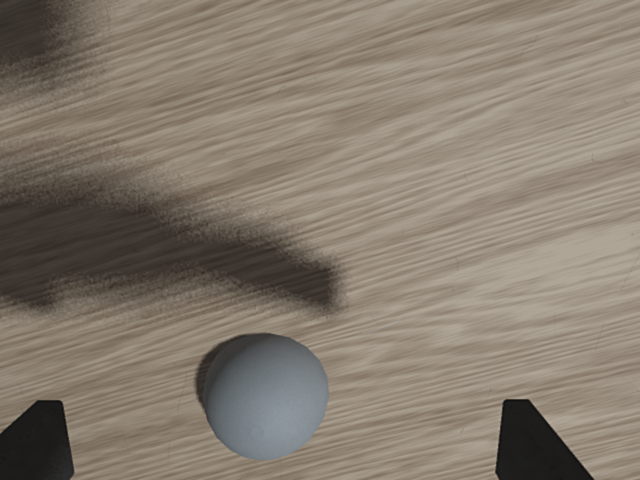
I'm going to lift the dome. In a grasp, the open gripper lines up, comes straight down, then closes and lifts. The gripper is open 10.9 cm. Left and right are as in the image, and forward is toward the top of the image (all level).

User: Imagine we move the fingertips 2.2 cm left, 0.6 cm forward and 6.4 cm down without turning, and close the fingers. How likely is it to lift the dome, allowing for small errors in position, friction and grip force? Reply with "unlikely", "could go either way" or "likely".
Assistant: unlikely

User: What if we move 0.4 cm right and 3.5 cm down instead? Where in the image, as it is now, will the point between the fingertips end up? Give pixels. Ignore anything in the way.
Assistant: (304, 364)

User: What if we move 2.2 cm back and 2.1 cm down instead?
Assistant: (291, 449)

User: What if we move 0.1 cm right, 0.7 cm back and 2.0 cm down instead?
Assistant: (292, 410)

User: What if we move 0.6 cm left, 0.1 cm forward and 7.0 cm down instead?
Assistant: (284, 320)
